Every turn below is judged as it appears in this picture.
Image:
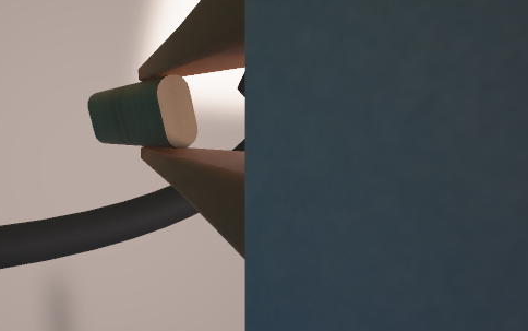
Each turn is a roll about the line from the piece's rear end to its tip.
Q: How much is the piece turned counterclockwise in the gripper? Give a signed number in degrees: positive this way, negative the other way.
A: 13
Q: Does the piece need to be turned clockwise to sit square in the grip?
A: Yes
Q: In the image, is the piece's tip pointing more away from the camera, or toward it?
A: Away
